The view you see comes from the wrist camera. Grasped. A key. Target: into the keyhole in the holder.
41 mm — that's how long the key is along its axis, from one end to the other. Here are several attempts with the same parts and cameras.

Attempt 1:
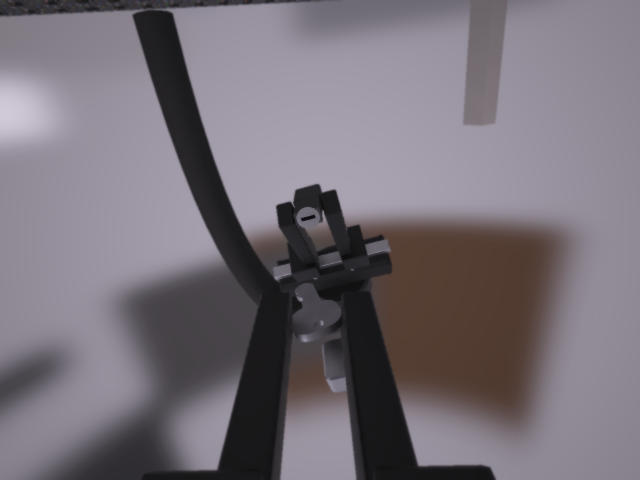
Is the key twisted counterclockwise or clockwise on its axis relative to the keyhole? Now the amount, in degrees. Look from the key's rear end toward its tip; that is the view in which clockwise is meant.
Counterclockwise, 1°

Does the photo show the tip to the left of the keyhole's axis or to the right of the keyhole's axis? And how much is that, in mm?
Left, 1.1 mm

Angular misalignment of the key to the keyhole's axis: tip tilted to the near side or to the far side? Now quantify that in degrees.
Far side, 10°

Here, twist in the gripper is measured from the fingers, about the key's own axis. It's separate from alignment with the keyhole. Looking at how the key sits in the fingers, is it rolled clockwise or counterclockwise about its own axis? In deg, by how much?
Counterclockwise, 17°

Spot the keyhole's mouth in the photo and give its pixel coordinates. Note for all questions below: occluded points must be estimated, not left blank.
[308, 218]

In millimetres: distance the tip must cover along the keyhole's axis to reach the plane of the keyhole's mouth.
67.6 mm

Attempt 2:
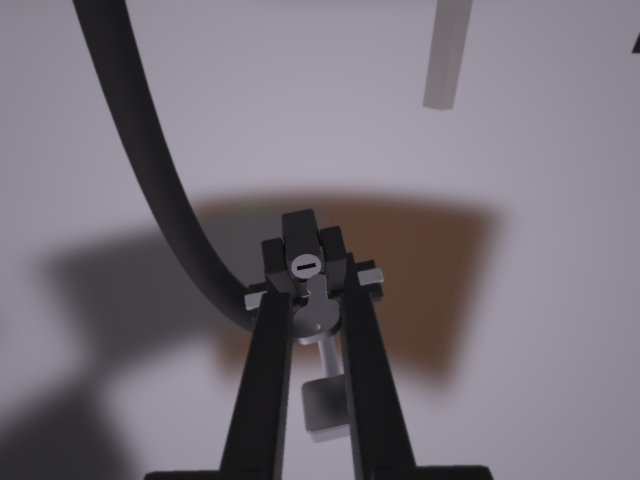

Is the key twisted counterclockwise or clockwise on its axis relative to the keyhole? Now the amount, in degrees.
Counterclockwise, 11°

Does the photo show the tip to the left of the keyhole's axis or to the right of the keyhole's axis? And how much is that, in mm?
Right, 3.8 mm

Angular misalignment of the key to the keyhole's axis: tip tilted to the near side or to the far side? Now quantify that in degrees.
Far side, 6°

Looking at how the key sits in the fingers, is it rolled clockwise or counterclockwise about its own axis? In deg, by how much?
Counterclockwise, 21°

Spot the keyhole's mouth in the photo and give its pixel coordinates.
[306, 266]

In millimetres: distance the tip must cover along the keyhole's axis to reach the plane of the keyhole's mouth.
11.8 mm

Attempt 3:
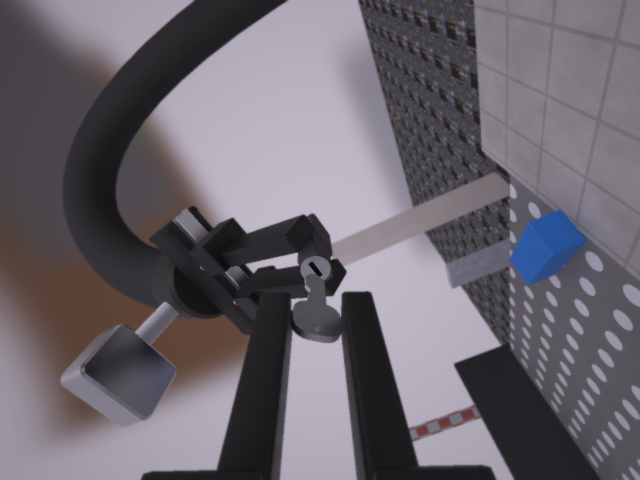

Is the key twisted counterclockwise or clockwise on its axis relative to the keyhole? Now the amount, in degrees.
Counterclockwise, 40°

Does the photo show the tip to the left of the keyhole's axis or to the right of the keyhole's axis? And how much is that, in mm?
Left, 1.0 mm

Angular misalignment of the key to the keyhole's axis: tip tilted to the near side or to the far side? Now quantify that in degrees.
Near side, 1°

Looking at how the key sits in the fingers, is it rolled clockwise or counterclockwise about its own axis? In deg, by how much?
Clockwise, 16°

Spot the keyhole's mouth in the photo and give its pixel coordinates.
[315, 269]

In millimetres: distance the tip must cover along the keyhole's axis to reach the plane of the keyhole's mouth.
9.5 mm

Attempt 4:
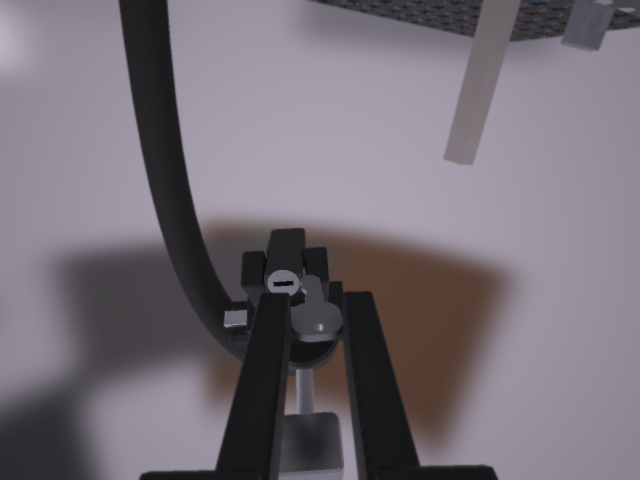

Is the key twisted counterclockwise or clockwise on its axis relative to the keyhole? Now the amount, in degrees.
Clockwise, 3°

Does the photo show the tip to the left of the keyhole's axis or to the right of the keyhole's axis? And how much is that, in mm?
Right, 11.6 mm

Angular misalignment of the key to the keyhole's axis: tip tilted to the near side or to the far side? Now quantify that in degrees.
Far side, 1°

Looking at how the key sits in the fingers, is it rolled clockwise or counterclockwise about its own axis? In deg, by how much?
0°

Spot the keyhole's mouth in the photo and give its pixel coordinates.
[283, 283]

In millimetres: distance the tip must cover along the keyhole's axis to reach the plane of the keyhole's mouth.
0.3 mm

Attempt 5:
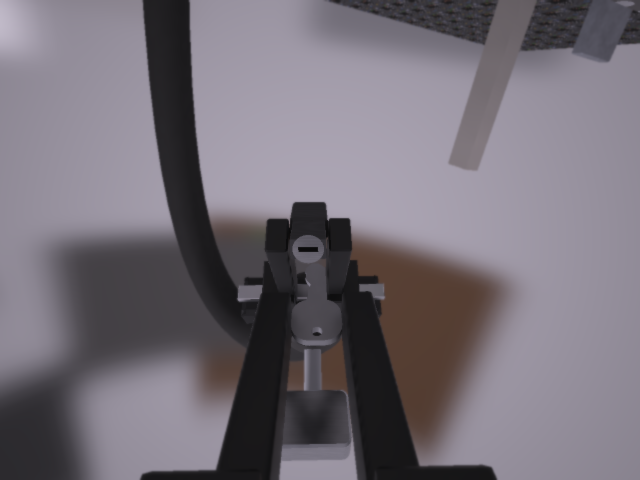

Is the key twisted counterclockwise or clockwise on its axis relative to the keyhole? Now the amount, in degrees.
0°

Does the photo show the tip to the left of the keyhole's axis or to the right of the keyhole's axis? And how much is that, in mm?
Right, 3.3 mm

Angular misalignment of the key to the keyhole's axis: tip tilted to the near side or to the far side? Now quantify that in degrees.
Near side, 13°

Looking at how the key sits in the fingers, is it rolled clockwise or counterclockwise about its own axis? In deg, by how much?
0°

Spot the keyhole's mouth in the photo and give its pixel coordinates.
[308, 249]

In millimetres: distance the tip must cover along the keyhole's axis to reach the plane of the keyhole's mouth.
8.4 mm

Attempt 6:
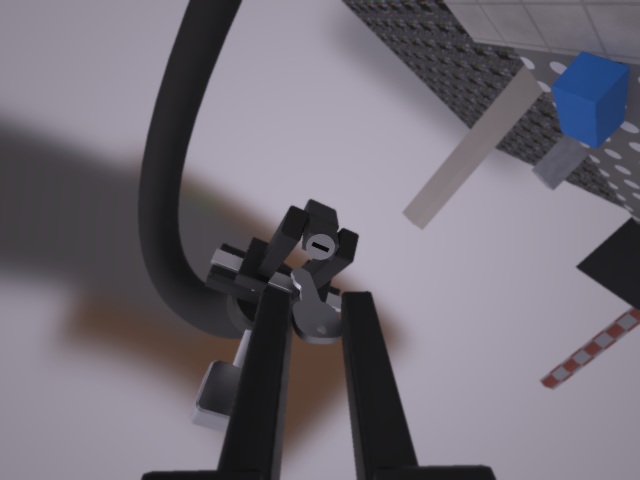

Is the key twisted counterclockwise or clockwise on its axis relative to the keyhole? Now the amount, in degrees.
Counterclockwise, 7°

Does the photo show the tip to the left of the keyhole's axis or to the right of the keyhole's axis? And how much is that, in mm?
Left, 10.3 mm

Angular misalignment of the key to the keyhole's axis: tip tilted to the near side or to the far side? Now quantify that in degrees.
Near side, 9°

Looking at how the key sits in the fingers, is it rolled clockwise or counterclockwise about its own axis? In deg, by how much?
Clockwise, 20°

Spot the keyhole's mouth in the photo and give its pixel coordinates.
[320, 247]

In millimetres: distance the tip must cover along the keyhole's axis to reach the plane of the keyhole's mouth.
23.1 mm

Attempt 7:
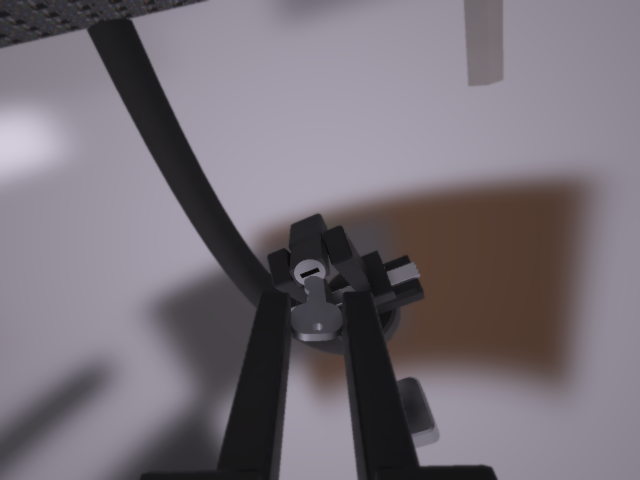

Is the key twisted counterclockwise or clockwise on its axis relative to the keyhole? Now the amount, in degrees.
Clockwise, 24°

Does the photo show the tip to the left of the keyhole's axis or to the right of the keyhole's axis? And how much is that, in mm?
Right, 1.5 mm

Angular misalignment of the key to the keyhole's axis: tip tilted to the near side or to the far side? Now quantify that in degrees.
Far side, 4°

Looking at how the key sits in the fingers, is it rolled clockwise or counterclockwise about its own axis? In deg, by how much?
0°

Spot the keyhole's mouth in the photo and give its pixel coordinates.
[309, 272]

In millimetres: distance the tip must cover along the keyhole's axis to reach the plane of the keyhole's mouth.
4.6 mm
